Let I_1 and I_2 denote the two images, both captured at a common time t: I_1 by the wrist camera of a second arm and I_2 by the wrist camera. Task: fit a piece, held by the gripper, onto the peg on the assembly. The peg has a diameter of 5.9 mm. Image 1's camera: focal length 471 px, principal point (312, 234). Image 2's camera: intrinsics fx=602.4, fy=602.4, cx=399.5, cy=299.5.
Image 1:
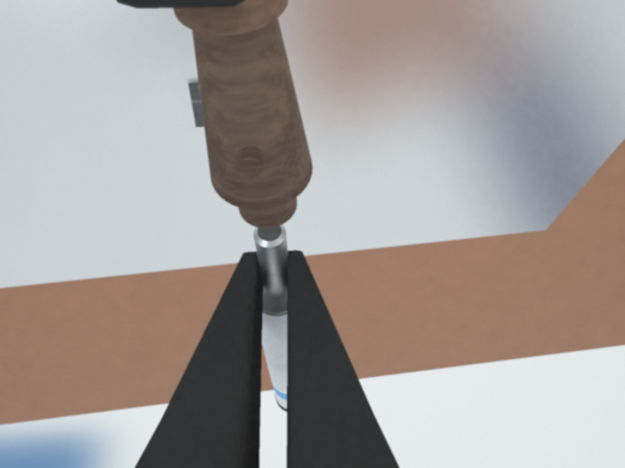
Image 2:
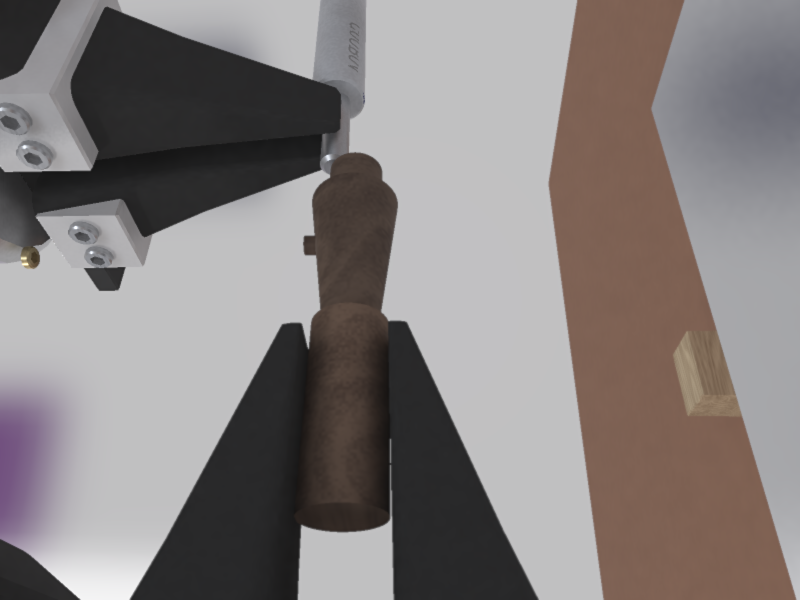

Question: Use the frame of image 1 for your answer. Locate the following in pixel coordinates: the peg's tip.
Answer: (269, 231)
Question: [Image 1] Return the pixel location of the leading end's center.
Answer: (268, 205)
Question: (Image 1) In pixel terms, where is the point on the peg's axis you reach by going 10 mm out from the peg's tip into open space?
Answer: (264, 195)
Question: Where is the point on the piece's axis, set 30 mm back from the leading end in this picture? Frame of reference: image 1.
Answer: (242, 63)
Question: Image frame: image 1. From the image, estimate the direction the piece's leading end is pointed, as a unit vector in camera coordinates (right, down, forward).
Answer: [0.03, 0.56, 0.83]
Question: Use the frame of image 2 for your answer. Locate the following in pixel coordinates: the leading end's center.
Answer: (356, 171)
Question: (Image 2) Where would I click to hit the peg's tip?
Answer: (334, 167)
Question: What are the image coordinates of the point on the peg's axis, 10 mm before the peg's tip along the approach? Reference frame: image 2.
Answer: (332, 202)
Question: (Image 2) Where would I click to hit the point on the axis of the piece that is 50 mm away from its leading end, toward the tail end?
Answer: (347, 388)
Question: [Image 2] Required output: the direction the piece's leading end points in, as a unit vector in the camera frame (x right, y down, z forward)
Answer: [-0.02, -0.80, 0.60]
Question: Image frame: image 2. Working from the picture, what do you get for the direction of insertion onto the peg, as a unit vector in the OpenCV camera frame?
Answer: [-0.02, -0.81, 0.58]
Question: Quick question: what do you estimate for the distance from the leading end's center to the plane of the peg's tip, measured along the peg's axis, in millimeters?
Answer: 1.6 mm
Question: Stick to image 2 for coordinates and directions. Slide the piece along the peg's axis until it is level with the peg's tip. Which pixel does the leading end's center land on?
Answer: (356, 166)
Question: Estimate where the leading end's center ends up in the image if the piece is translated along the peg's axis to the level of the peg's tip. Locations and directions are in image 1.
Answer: (268, 210)
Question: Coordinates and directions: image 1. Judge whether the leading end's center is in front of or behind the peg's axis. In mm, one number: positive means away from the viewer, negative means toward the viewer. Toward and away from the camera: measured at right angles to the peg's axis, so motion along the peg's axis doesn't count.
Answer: +4.6
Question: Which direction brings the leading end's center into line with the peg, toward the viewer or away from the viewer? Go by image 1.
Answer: Toward
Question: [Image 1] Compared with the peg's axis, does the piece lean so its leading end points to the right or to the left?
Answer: Right
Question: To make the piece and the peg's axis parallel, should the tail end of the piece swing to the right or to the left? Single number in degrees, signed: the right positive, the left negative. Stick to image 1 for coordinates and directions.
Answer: +1.5
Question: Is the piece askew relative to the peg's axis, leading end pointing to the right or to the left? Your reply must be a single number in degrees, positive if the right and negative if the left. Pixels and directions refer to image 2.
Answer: +0.7
